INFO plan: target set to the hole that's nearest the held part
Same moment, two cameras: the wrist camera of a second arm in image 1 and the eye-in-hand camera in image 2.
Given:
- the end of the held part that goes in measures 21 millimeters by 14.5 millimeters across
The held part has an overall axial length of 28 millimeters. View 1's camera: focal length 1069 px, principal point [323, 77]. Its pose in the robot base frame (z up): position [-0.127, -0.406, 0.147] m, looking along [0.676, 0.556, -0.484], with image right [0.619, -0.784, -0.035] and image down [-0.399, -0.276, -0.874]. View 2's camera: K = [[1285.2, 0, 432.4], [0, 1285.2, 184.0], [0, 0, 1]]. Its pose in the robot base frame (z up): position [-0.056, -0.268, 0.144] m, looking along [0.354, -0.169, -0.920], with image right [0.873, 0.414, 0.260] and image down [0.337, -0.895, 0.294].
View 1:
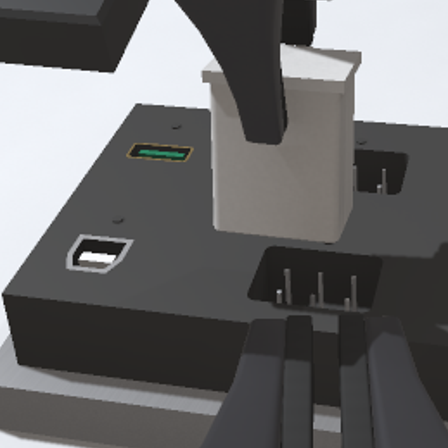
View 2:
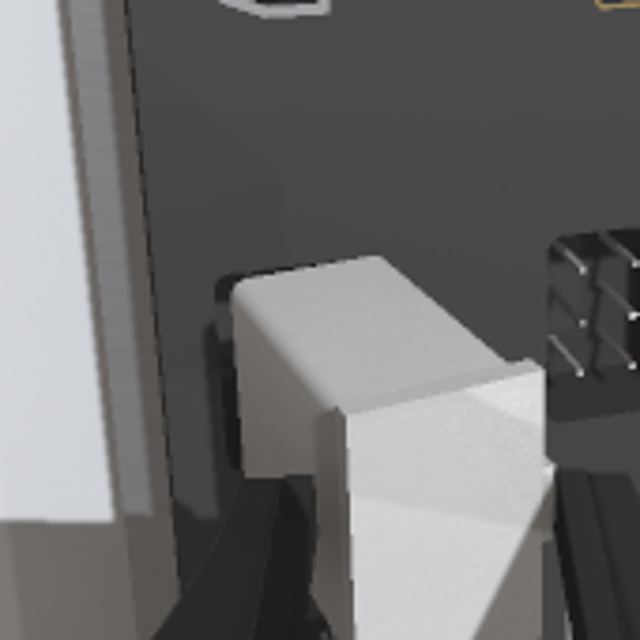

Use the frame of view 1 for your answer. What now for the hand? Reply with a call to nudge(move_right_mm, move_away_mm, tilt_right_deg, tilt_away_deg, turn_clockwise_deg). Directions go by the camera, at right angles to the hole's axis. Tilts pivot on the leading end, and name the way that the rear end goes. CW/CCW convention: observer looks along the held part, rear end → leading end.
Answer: nudge(4.8, -1.3, -3, -9, 0)
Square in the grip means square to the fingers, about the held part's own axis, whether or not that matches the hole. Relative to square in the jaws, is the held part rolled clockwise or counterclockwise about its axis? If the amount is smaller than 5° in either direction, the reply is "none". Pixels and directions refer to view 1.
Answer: none
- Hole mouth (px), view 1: [316, 277]
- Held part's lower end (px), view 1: [284, 218]
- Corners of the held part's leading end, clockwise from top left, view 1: [236, 193], [353, 205], [337, 244], [211, 231]
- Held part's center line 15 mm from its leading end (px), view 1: [284, 135]
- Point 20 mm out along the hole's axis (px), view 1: [311, 182]
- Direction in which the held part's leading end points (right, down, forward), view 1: [-0.01, 0.94, 0.33]
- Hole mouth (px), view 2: [296, 366]
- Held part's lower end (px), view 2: [315, 374]
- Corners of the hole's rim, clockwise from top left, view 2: [212, 275], [365, 258], [373, 451], [228, 473]
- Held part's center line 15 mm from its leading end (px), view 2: [379, 451]
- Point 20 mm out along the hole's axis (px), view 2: [334, 466]
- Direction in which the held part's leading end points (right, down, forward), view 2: [-0.42, -0.28, 0.86]
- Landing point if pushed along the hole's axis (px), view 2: [293, 321]
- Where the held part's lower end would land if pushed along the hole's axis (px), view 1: [288, 274]
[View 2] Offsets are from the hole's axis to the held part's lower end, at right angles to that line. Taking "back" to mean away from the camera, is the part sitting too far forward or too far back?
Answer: too far forward
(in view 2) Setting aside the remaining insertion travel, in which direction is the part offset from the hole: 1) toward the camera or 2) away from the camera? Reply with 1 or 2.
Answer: 1
